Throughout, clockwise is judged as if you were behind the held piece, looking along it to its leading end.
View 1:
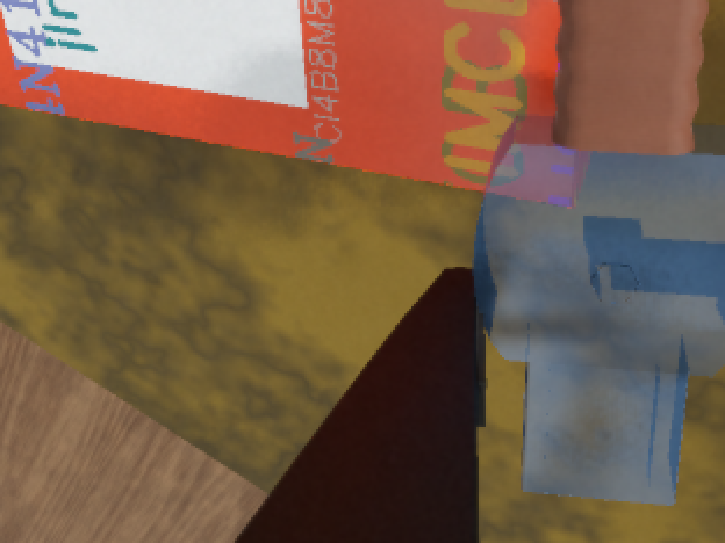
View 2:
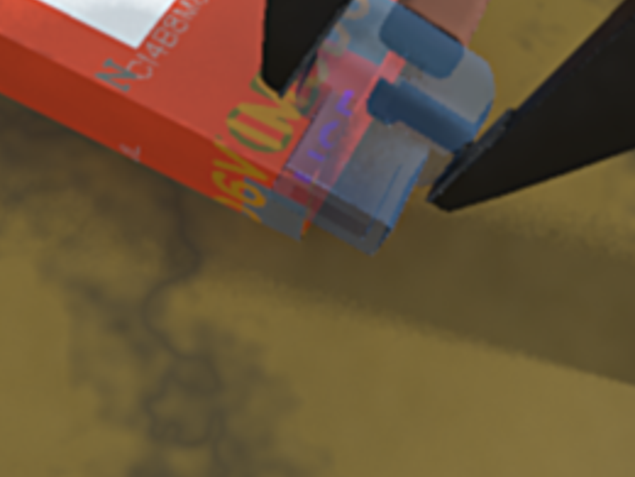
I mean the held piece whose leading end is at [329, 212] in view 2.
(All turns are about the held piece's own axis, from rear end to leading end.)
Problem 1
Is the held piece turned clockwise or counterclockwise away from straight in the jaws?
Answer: Clockwise
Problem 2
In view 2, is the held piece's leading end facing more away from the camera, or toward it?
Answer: Toward
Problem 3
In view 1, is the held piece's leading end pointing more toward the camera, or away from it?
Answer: Away
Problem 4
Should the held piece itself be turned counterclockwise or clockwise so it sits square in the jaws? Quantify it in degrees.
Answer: Counterclockwise, 6 deg
